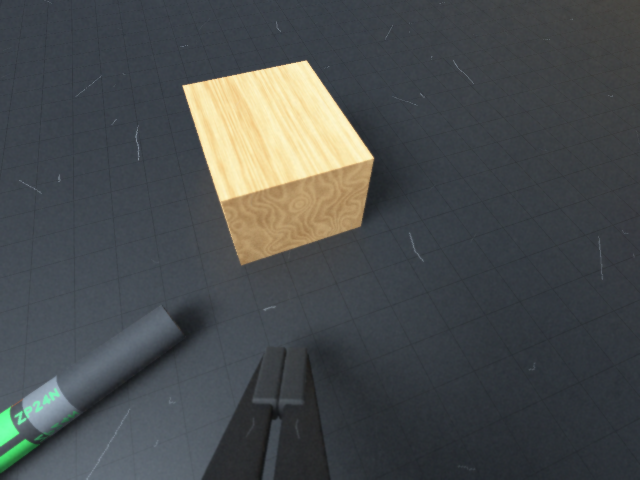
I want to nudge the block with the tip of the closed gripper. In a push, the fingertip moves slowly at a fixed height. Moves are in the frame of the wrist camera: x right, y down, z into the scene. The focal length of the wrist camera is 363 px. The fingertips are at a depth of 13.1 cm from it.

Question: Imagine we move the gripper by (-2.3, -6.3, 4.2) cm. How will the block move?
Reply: It slides, and turns clockwise by about 20° (seen from above).

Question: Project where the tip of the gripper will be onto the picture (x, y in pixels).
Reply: (245, 194)

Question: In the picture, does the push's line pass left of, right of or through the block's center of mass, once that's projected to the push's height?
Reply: Left of it
